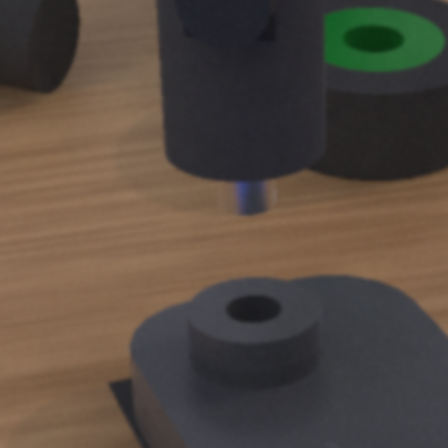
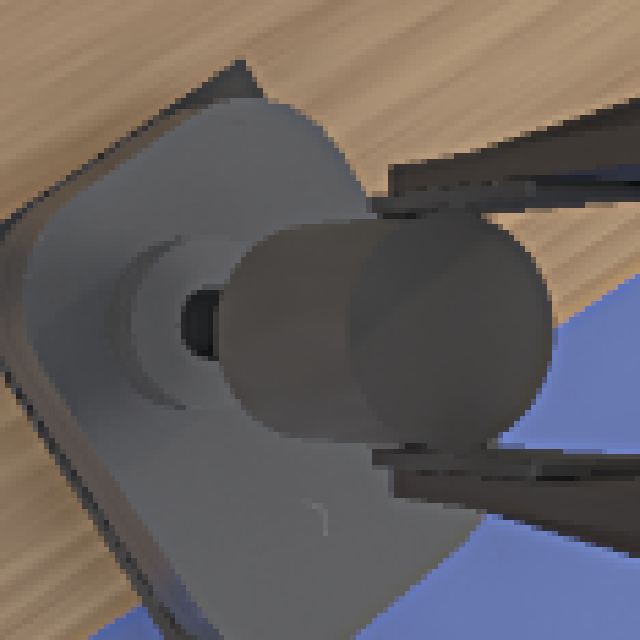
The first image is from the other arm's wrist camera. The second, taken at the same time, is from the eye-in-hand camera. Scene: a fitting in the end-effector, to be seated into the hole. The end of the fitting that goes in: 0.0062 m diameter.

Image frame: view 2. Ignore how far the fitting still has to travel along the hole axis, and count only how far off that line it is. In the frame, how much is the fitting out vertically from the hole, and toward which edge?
0.8 mm, toward the bottom edge
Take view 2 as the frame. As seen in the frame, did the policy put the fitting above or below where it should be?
Below
